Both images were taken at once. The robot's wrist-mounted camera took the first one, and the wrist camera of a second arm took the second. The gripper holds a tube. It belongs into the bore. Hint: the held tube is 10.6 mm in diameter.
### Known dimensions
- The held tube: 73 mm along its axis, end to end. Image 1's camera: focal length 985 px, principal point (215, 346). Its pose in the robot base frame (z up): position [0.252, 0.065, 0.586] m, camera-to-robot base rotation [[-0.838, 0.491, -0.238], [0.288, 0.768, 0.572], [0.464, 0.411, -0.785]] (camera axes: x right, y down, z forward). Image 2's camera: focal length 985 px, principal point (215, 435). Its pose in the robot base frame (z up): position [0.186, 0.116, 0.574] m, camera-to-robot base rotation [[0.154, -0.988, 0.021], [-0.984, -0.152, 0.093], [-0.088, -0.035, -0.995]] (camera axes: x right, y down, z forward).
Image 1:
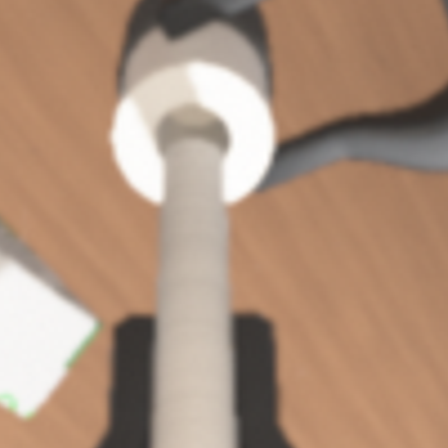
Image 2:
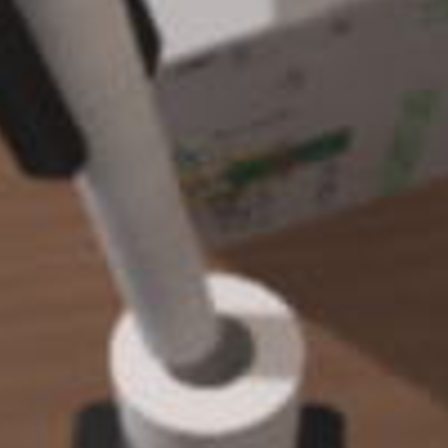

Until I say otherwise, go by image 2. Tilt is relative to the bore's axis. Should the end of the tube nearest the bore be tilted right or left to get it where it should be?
left

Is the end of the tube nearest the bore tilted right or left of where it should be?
right

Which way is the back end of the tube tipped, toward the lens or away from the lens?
Away from the lens

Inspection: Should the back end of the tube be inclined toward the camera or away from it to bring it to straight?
The back end should be inclined 5.3° toward the camera.

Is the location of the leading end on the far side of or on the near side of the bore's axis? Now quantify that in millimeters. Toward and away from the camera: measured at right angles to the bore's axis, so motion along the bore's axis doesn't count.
2 mm to the far side

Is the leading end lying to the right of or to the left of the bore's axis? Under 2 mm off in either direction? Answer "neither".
Left
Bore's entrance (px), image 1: (193, 140)
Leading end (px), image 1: (193, 164)
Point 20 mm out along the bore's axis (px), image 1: (191, 200)
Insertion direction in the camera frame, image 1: [0.00, -0.61, 0.79]
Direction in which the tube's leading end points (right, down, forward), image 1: [-0.02, -0.76, 0.65]
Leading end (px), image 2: (182, 334)
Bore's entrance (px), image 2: (207, 349)
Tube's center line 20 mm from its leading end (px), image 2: (142, 223)
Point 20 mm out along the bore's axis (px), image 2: (202, 248)
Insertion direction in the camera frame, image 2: [0.02, 0.51, 0.86]
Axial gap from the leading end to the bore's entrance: 1 mm
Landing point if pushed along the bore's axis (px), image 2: (182, 339)
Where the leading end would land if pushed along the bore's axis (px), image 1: (193, 161)
